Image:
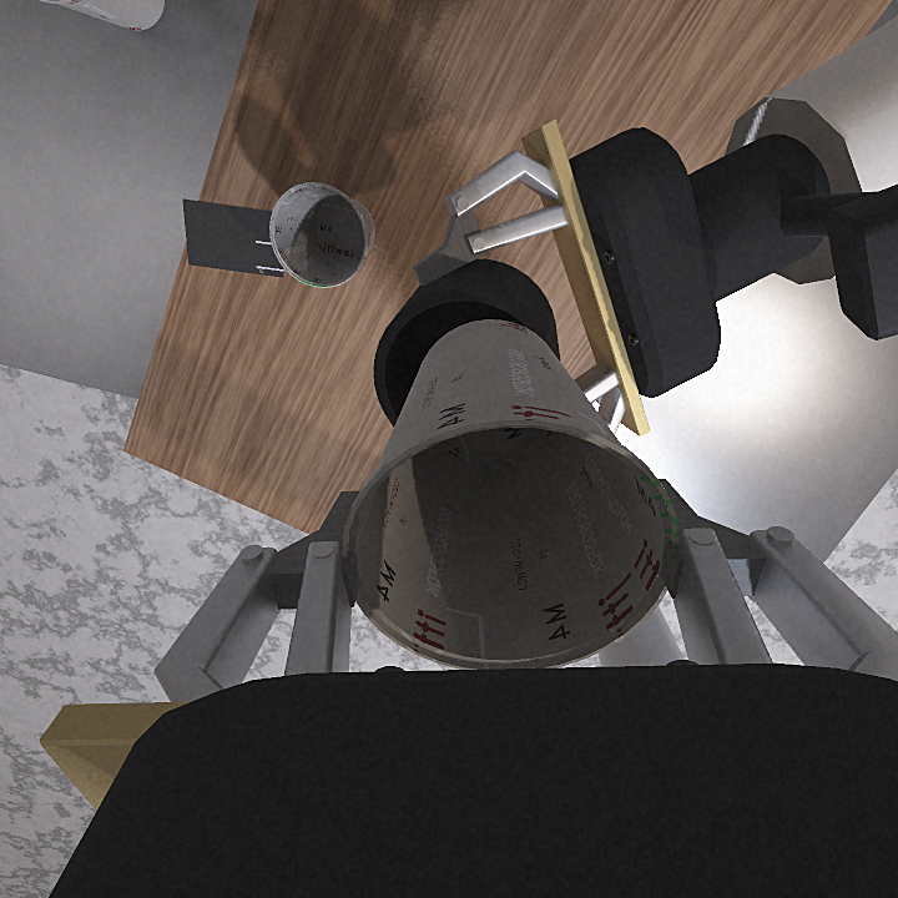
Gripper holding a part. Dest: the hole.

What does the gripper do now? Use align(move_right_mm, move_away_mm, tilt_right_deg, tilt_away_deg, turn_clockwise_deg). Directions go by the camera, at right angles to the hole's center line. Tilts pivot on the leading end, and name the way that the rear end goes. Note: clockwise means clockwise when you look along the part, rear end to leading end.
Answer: align(-9.1, 2.1, -6, 2, 0)

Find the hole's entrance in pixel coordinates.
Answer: [465, 384]

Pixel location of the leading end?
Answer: [488, 391]

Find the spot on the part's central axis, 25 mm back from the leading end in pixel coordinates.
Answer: [492, 422]

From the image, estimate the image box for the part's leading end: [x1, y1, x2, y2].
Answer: [417, 319, 561, 452]

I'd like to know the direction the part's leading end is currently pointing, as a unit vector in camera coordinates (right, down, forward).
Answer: [0.02, -0.51, 0.86]

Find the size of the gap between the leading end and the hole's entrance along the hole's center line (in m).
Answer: 0.0056

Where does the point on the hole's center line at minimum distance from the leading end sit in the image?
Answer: [463, 390]

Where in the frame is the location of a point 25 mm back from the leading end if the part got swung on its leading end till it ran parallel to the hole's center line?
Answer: [483, 423]

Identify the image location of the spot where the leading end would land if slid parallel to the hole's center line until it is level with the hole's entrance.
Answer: [490, 384]

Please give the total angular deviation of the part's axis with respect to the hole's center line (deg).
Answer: 7
